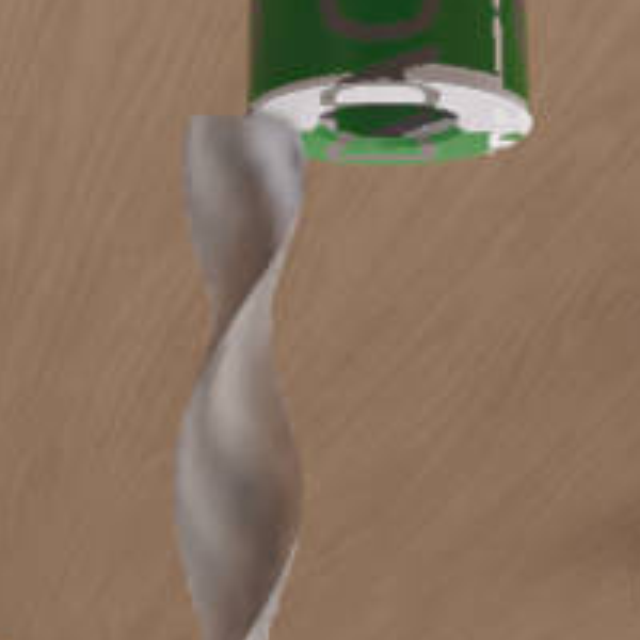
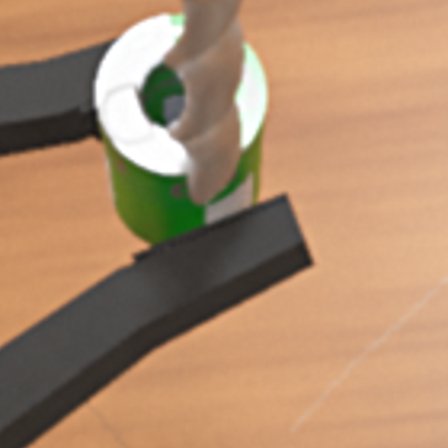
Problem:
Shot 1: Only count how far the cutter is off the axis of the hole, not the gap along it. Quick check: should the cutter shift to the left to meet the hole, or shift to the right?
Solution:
It should shift to the right.
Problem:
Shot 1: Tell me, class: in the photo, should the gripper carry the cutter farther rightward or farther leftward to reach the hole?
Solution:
It should carry it farther rightward.
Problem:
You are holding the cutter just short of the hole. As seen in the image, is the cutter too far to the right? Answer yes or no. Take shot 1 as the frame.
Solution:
No
